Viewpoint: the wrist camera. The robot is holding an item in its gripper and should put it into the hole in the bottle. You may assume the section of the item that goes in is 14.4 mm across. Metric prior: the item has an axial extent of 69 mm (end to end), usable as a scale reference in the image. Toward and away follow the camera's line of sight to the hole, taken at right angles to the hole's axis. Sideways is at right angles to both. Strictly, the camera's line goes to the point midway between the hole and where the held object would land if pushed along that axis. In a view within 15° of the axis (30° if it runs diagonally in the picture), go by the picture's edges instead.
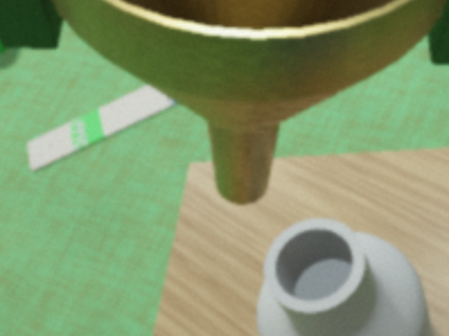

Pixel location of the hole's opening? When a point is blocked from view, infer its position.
(313, 263)
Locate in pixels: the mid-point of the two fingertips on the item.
(247, 8)
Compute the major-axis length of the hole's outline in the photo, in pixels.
80
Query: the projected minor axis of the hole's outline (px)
70
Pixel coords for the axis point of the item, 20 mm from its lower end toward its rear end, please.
(243, 123)
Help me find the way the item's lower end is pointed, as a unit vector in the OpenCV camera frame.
[-0.04, 0.45, 0.89]
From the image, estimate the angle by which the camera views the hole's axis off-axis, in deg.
29
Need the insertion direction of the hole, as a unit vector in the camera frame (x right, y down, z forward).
[0.31, 0.43, 0.85]
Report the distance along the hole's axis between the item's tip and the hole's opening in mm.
25.1 mm
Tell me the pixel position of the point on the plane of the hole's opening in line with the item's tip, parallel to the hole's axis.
(274, 235)
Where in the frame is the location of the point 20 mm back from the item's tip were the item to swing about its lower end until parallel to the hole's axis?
(207, 126)
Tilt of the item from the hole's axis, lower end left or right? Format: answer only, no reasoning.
left
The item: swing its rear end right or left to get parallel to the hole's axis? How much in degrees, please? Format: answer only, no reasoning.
18° left
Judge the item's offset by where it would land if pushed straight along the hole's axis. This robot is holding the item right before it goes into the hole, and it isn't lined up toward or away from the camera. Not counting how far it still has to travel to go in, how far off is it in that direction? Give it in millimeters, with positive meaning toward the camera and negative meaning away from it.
-12.4 mm
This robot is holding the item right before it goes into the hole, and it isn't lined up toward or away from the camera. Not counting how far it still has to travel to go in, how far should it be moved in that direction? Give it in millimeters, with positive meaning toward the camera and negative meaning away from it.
+12.4 mm
